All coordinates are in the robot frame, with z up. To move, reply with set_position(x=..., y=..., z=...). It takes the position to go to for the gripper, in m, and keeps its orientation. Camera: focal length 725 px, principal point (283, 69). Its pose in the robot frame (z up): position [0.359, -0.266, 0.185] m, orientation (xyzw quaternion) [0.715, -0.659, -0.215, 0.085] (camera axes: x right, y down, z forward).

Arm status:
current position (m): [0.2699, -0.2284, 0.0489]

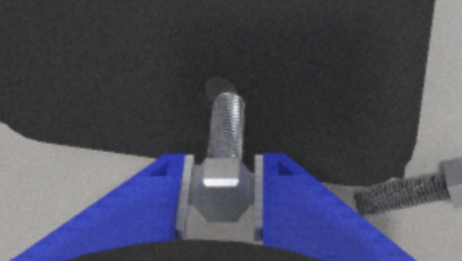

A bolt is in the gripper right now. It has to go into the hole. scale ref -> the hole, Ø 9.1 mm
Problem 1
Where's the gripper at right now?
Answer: [0.2699, -0.2284, 0.0489]
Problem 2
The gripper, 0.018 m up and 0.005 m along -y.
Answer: set_position(x=0.2699, y=-0.2334, z=0.0669)
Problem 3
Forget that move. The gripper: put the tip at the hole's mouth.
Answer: set_position(x=0.2679, y=-0.2234, z=0.0402)
